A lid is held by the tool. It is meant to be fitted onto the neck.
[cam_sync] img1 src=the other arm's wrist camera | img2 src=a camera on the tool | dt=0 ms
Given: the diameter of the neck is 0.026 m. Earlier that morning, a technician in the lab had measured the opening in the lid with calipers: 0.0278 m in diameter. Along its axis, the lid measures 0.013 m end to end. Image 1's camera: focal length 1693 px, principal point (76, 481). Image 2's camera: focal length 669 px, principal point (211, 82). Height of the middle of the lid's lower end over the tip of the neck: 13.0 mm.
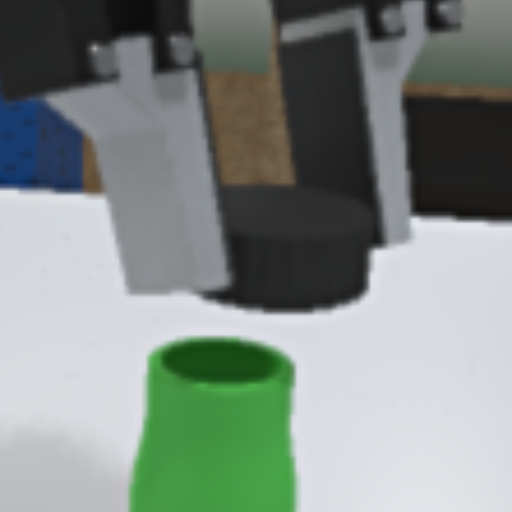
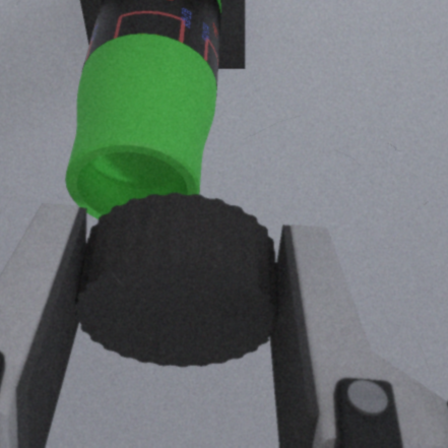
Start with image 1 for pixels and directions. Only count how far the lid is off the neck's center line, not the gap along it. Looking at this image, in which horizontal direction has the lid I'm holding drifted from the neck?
To the right.
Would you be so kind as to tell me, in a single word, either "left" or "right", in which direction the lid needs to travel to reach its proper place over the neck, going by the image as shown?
left
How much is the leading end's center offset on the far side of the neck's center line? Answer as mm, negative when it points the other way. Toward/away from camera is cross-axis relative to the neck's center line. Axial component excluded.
+6.7
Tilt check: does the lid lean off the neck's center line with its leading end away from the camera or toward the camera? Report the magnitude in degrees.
1° toward
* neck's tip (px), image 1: (220, 361)
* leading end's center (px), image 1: (271, 281)
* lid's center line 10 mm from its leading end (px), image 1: (276, 225)
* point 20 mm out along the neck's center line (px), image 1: (227, 252)
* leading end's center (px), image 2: (181, 252)
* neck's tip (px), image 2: (132, 189)
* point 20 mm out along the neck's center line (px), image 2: (117, 282)
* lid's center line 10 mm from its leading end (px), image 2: (177, 303)
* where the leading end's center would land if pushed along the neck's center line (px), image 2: (186, 195)
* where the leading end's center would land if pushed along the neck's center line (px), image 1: (266, 350)
